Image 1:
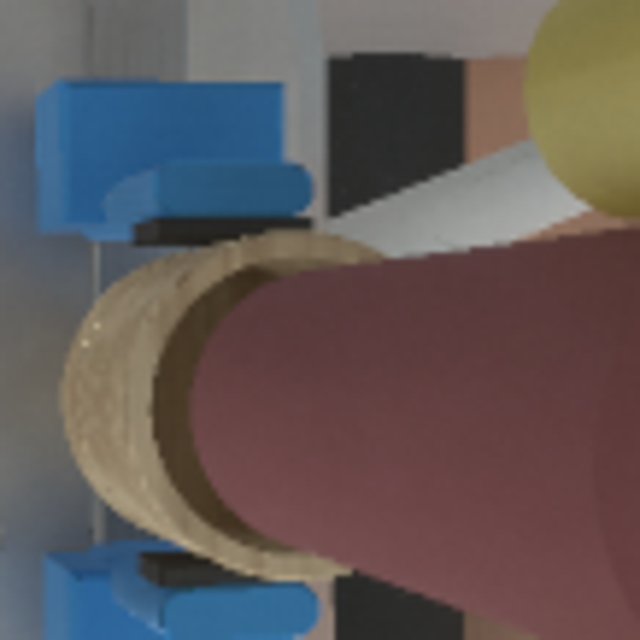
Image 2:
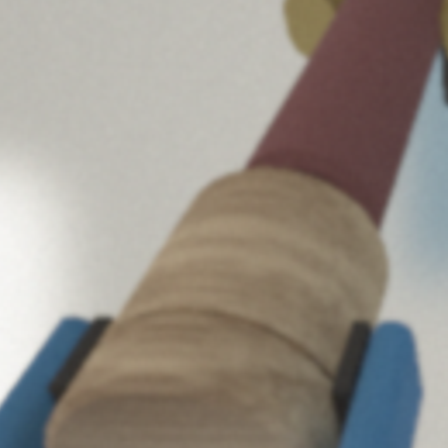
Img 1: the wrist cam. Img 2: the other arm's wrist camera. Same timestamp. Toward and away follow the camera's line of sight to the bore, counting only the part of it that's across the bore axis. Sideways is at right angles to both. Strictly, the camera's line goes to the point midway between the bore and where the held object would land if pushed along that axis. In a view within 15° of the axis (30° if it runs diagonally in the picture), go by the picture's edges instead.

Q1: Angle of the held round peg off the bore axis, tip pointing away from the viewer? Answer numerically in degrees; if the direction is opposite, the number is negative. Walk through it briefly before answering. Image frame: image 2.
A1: Tip at (305, 221)
50 mm back along its center line: (363, 90)
If it were straight, that would be at (363, 90)
The difference has a component of 0.0 px toward the viewer
At about 4.34 px/mm, that's 0.0 / 4.34 = 0.0 mm
Its back end leans asin(0.0 / 50) = 0° that way
=> 0
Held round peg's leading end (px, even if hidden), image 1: (327, 408)
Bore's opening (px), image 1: (302, 406)
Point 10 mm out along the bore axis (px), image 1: (327, 408)
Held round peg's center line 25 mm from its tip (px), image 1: (402, 417)
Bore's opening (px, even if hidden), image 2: (289, 256)
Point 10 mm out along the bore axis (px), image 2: (304, 221)
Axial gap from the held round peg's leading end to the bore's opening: 10.1 mm
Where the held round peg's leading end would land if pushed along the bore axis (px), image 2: (289, 256)
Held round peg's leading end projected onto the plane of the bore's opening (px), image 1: (302, 406)
